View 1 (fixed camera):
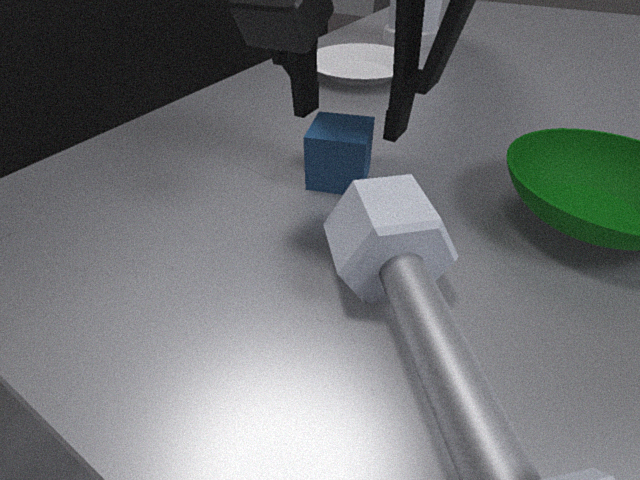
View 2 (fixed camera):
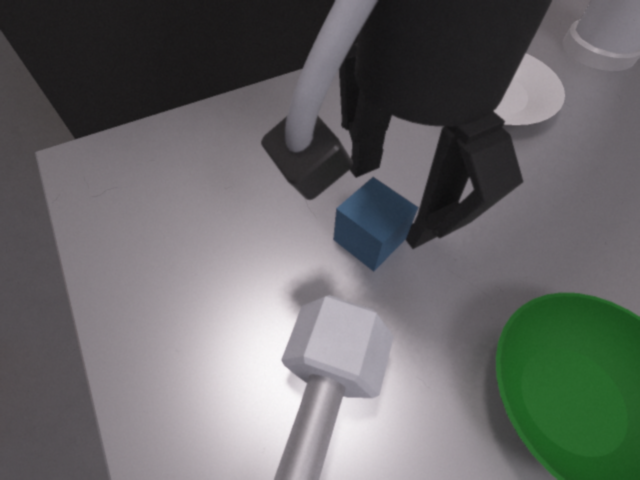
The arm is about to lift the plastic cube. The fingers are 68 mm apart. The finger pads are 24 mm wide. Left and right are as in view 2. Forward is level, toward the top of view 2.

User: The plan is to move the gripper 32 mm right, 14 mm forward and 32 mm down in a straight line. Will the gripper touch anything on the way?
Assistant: No.
